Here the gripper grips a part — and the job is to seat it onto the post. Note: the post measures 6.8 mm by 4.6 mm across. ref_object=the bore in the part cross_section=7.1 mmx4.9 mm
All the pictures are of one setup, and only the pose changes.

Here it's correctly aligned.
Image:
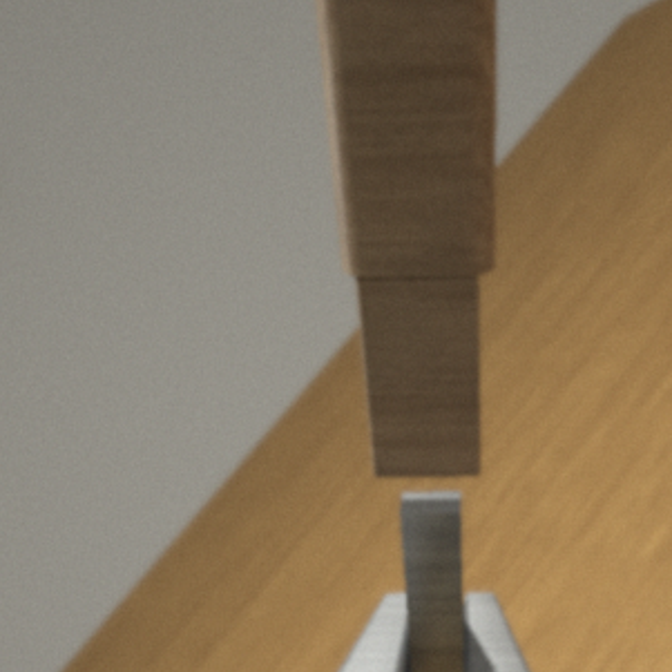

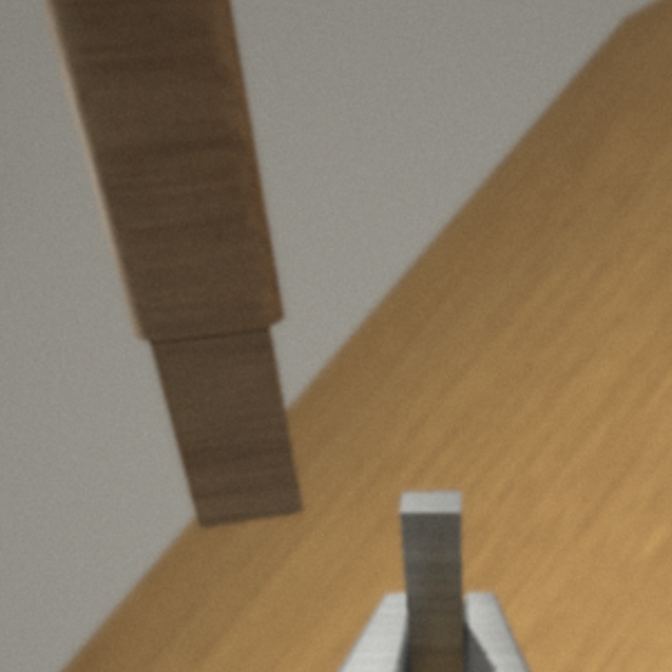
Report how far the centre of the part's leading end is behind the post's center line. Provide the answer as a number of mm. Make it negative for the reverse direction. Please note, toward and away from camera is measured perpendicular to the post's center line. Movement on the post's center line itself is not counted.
3.6

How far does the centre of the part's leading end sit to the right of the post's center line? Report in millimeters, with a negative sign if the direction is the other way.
-20.2
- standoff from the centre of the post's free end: 0.3 mm

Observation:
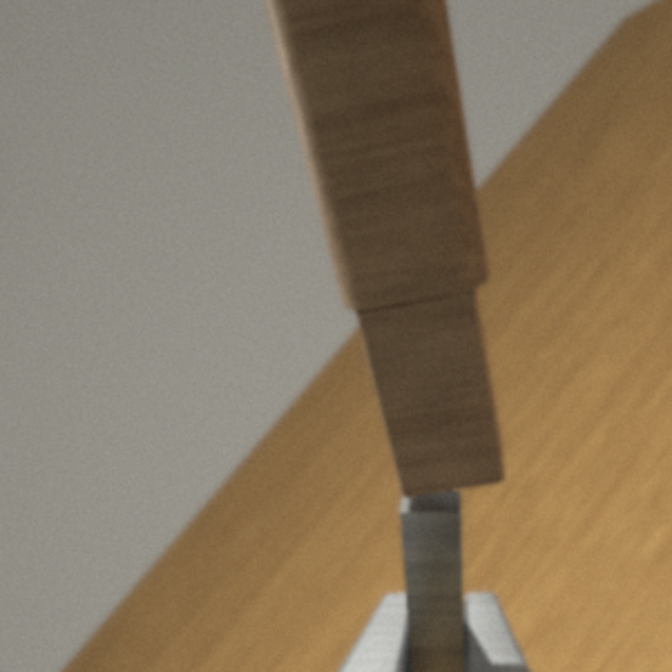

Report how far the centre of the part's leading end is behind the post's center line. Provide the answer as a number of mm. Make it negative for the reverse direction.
1.1

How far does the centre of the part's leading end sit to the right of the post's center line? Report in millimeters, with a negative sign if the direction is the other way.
2.7
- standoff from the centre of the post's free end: 3.2 mm

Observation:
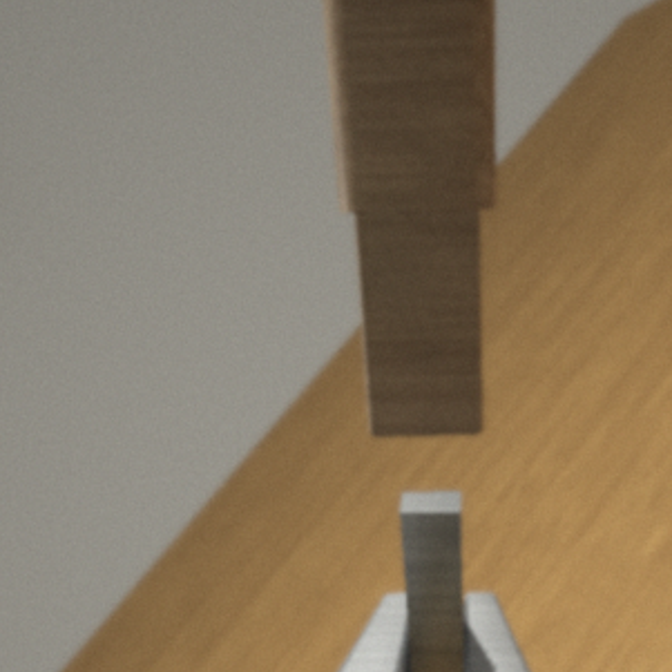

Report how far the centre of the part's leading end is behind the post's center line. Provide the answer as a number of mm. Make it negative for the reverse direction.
-1.9

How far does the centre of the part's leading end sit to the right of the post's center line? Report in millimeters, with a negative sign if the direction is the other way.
0.0
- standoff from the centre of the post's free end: 10.3 mm

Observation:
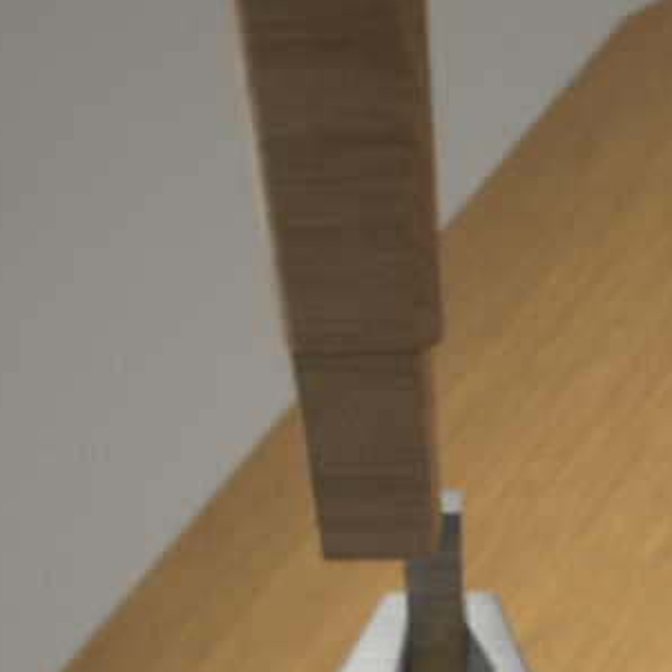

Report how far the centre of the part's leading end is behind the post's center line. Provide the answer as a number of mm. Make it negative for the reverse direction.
-10.1

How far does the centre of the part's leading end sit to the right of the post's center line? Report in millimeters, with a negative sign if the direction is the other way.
-5.3
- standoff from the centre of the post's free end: 1.8 mm

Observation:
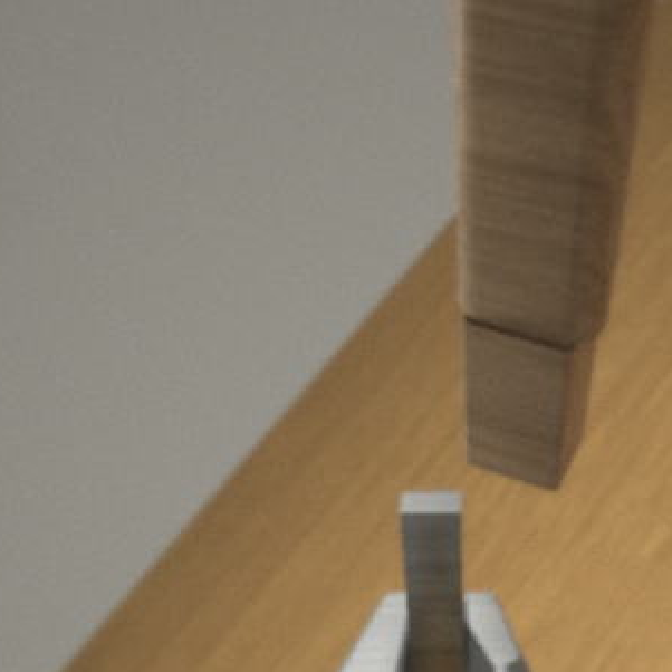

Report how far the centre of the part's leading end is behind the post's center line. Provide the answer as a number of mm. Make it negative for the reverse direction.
6.2

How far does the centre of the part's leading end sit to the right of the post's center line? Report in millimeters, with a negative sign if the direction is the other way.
10.8
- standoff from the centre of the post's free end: 3.0 mm

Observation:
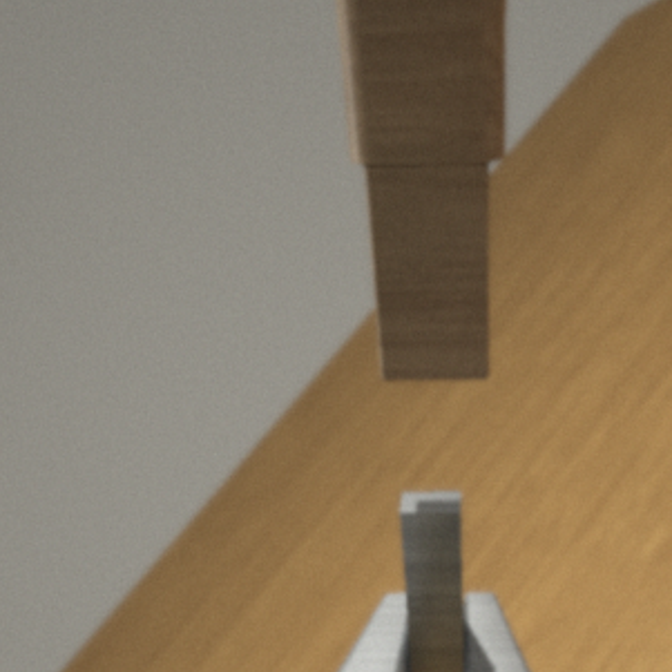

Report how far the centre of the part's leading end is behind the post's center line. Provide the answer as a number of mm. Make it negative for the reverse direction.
5.6

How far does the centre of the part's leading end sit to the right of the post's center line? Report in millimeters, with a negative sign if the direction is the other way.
1.3
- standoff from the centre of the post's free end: 13.8 mm

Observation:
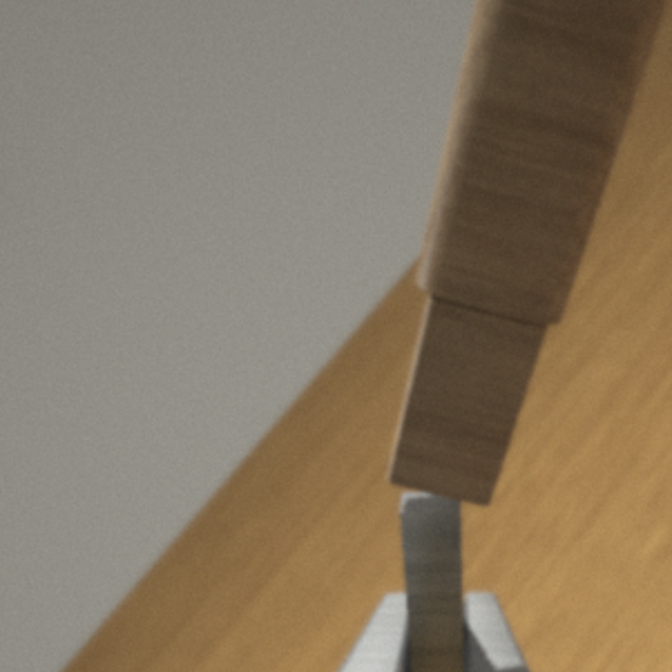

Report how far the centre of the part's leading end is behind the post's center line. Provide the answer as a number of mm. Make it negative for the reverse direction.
-0.1

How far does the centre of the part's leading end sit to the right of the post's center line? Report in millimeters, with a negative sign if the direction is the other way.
1.2
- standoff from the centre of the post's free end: 3.4 mm
